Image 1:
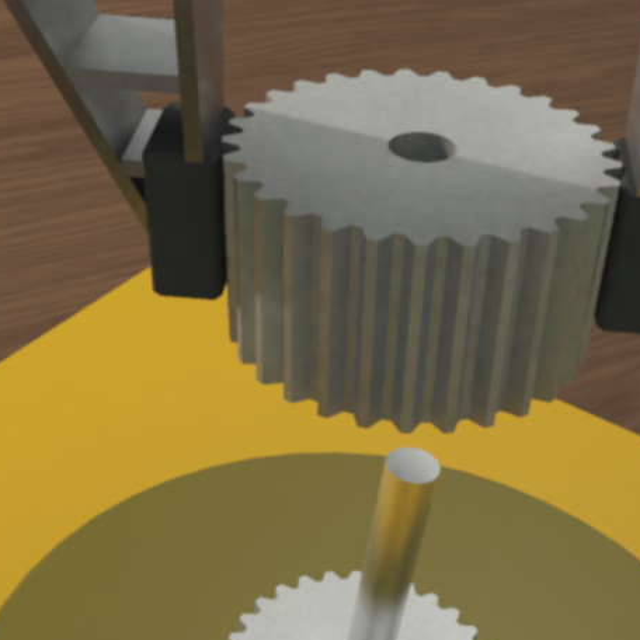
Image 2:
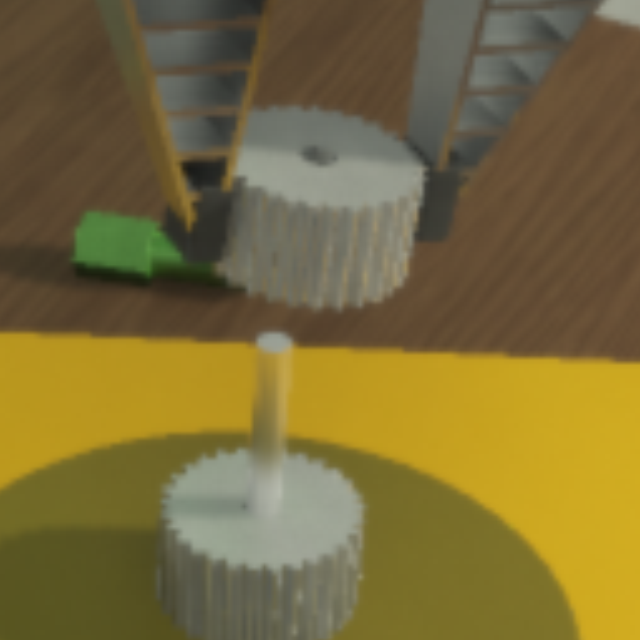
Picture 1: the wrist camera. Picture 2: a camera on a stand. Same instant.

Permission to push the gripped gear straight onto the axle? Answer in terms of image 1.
No. Swing the gripped gear's top 6° right, pivoting on its leading end. Move the gripped gear 3.7 mm right. Then slide it straight on.
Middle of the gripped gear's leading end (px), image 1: (408, 323)
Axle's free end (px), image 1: (412, 465)
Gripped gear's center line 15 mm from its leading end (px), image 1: (419, 187)
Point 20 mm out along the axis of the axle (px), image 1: (448, 313)
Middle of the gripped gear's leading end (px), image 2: (301, 253)
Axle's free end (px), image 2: (274, 342)
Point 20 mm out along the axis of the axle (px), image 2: (281, 243)
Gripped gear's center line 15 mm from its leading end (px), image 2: (315, 176)
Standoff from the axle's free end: 17.7 mm
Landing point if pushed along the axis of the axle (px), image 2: (295, 340)
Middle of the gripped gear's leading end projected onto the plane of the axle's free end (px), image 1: (380, 456)
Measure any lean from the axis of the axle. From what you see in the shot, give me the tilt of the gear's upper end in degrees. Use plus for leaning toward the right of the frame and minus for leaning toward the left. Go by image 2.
6°
